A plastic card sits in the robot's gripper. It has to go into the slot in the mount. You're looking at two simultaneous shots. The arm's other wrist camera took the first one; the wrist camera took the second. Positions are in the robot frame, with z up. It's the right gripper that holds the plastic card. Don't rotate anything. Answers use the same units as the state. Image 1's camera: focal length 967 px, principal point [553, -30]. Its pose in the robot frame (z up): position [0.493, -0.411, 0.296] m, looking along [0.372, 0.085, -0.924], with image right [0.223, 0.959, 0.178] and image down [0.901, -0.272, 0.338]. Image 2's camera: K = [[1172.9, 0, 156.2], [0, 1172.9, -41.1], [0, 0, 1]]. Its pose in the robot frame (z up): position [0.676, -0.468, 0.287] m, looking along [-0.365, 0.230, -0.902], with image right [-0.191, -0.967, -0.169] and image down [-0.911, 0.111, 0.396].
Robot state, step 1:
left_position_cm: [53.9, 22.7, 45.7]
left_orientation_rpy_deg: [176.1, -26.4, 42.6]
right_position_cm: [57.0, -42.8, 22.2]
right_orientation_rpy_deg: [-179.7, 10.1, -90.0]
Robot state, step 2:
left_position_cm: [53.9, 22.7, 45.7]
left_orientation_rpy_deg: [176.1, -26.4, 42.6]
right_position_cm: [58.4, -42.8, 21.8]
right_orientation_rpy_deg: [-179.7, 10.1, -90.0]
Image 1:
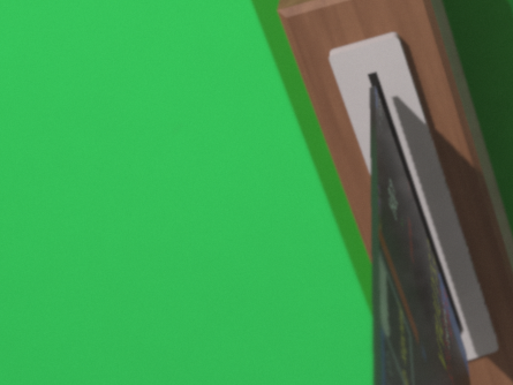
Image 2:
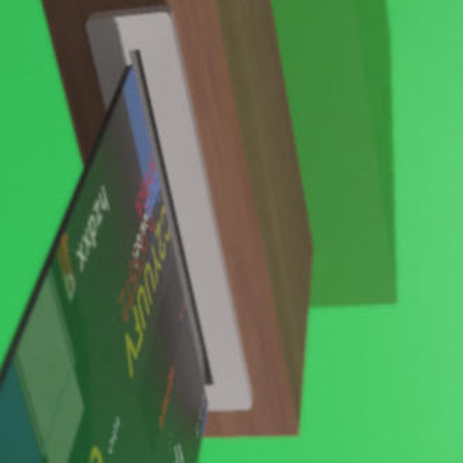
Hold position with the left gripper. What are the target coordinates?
[53.9, 22.7, 45.7]
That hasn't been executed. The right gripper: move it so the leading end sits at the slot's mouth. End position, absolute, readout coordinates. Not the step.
[58.4, -42.8, 21.4]
